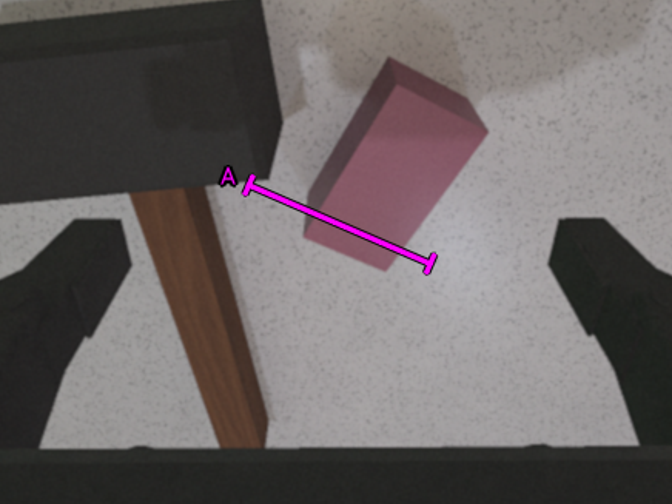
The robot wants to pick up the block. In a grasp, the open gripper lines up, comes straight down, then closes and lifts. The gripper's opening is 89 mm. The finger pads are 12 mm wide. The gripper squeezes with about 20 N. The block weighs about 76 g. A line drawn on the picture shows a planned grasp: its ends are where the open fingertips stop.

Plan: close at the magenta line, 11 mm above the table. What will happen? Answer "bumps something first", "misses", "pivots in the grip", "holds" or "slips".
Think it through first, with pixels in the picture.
Open fingertips: (248, 185) and (430, 263)
Way in: clear.
The fingers overlap it by 21 mm from their tips.
Width at the pads: 36 mm
Once gripped, the pads press on it head-on.
Weight: about 76 g
Center of mass: (387, 166), 35 mm horizontally from the middle of where it's gripped
The pads can hold that.
Answer: holds
